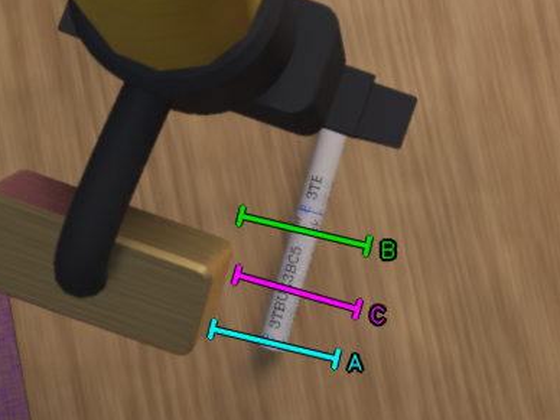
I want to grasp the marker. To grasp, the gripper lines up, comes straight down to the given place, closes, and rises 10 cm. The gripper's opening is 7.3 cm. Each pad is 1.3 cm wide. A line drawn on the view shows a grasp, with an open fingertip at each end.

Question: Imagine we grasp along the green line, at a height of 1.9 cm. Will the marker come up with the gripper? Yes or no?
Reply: No
